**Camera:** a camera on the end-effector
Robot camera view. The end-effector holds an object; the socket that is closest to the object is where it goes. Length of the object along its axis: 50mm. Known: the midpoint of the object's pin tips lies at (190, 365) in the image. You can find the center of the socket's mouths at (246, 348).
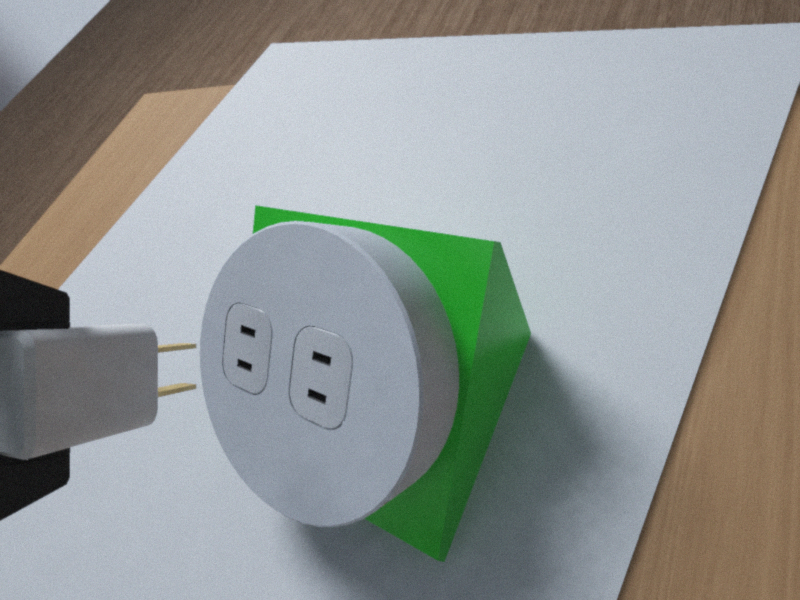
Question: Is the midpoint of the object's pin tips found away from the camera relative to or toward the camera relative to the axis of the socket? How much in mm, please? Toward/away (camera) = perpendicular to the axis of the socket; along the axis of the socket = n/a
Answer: toward, 1.2 mm

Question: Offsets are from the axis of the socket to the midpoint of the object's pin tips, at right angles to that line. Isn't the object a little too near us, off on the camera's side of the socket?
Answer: Yes

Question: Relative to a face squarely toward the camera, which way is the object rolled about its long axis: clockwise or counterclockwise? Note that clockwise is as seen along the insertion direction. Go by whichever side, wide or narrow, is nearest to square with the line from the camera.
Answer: clockwise

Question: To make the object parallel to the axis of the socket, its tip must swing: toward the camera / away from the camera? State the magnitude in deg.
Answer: toward, 10°

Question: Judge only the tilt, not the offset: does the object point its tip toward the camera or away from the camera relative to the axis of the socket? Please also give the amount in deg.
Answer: away, 10°

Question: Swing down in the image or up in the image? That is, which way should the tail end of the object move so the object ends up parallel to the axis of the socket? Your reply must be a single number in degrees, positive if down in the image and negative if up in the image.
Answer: 1

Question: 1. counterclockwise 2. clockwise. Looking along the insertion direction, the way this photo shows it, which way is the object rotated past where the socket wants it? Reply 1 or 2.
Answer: 1

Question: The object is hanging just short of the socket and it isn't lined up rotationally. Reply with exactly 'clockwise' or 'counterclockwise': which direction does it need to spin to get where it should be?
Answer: clockwise
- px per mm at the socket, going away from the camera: 1.8
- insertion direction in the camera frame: [0.54, -0.05, 0.84]
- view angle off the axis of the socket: 52°
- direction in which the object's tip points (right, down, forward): [0.39, 0.00, 0.92]
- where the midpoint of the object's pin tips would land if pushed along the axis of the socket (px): (249, 354)
